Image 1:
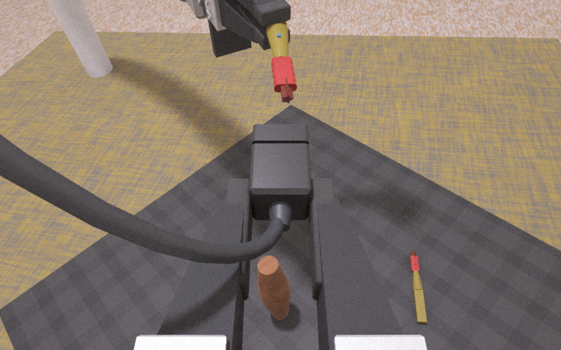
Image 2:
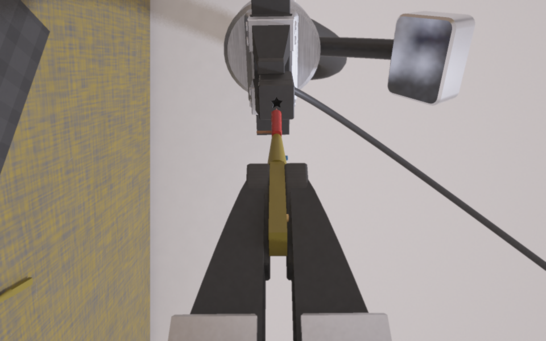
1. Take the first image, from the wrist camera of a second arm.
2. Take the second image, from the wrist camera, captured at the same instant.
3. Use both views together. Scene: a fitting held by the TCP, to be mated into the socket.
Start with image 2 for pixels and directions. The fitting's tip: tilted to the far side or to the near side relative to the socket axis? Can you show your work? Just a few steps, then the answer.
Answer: Tip at (276, 112)
50 mm back along its center line: (277, 192)
If it were straight, that would be at (277, 178)
The difference has a component of 14.0 px to the far side
At about 3.14 px/mm, that's 14.0 / 3.14 = 4.5 mm
Its rear end leans asin(4.5 / 50) = 5° that way, so its tip points to the near side
Answer: Near side
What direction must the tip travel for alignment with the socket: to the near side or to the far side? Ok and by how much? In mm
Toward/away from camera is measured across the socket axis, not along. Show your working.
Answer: Image 2: tip at (276, 112), socket at (276, 102)
Image 1: tip at (287, 99), socket at (280, 140)
Let g be the gap along the axis, d the offset away from image 2's camera, and s the offset to the right in image 2
s ≈ -0.2 mm
In image 2 it looks 3.8 mm out along the axis: 0.32 g + 0.95 d = 3.8
In image 1 it looks 13.9 mm out along the axis: 0.75 g + 0.01 d + 0.66 s = 13.9
Solving: g = 18.7 mm, d = -2.3 mm
Answer: Far side, 2.3 mm
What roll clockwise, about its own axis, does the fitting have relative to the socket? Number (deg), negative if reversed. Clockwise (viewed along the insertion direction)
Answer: 0
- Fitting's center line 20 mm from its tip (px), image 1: (281, 62)
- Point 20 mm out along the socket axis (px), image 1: (280, 96)
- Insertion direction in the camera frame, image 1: [0.00, 0.81, -0.59]
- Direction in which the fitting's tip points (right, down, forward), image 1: [0.09, 0.80, -0.59]
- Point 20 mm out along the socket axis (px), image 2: (276, 119)
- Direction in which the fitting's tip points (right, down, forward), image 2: [0.00, -0.57, 0.82]
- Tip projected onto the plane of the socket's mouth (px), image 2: (276, 97)
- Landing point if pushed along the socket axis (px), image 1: (287, 141)
